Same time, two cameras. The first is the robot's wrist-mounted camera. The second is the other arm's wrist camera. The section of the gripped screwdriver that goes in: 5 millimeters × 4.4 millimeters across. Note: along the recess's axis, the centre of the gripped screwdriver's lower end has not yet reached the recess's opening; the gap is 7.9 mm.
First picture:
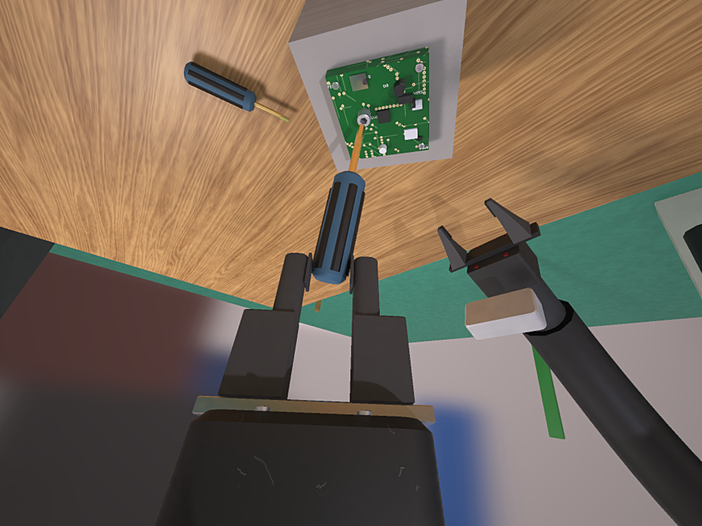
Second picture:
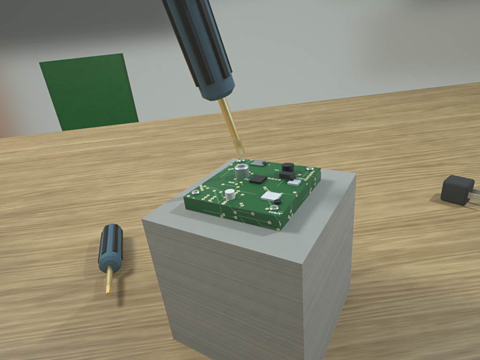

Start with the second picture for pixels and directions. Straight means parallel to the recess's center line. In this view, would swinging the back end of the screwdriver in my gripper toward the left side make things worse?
Yes
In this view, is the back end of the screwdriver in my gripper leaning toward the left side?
Yes
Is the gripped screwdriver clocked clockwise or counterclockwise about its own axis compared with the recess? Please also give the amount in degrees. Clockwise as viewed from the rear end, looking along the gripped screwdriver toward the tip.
Unclear from this view: probably between 24° clockwise and 9° counterclockwise. I'd look again from closer, or from another side.
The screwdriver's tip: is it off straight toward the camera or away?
Away, by 5°.
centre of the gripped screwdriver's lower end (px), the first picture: (362, 126)
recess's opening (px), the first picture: (363, 121)
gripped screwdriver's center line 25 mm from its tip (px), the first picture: (355, 158)
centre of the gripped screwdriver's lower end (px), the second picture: (241, 153)
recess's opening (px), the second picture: (241, 166)
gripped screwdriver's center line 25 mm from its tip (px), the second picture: (228, 118)
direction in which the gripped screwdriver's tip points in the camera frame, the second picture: [0.32, 0.82, 0.47]
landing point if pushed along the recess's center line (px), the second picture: (242, 165)
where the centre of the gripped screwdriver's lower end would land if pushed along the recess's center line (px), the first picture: (363, 118)
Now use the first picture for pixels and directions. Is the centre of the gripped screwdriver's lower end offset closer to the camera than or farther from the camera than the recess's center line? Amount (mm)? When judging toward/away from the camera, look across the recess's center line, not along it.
1.7 mm closer
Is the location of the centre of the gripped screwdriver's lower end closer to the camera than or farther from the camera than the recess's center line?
closer
